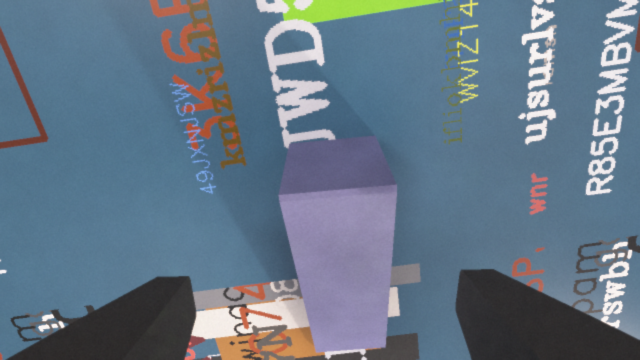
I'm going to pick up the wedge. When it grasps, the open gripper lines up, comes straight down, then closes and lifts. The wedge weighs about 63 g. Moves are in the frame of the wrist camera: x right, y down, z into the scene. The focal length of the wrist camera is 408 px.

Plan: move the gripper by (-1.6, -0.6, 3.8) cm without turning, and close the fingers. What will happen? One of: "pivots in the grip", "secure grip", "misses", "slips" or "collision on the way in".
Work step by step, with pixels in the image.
Open fingertips: (181, 246) and (373, 241)
Their height above the table: 1.9 cm
Way in: a finger hits the wedge at (379, 251).
Answer: collision on the way in
